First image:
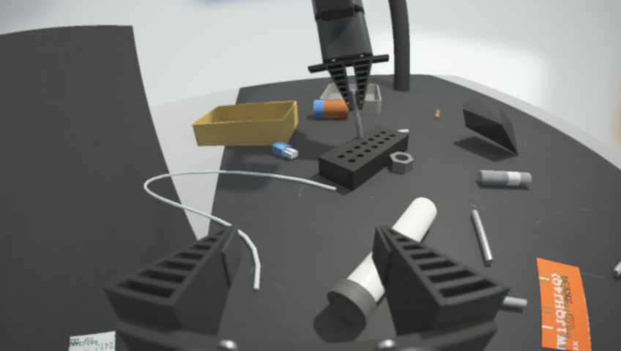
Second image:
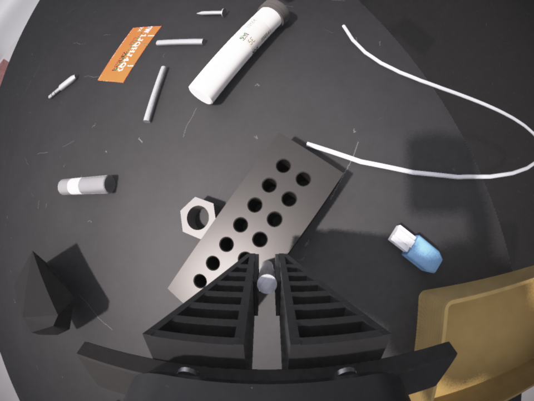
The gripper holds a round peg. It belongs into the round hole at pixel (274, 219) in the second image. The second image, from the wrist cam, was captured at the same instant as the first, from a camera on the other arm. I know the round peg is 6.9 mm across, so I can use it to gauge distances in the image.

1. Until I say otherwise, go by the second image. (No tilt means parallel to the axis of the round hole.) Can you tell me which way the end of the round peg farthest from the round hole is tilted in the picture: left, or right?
Right
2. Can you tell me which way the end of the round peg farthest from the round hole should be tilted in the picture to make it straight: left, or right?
Left
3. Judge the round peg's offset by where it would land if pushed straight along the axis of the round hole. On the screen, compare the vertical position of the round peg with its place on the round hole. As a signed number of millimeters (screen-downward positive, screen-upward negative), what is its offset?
+27.5 mm
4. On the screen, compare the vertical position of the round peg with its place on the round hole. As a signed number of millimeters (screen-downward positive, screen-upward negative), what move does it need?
-27.5 mm
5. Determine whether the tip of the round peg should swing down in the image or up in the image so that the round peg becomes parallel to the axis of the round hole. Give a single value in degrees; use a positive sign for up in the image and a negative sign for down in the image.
-1
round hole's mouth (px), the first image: (356, 147)
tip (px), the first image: (360, 137)
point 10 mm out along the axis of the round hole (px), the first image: (357, 139)
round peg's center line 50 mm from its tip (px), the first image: (354, 98)
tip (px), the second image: (266, 266)
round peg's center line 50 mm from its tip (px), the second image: (266, 279)
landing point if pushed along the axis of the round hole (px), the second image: (267, 266)
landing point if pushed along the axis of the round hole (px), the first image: (360, 137)
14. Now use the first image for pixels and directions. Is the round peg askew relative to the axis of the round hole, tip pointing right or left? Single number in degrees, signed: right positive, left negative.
9
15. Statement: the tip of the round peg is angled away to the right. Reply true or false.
true
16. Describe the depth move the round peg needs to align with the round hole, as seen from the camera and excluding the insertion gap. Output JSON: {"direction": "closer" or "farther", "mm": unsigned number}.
{"direction": "closer", "mm": 27.6}
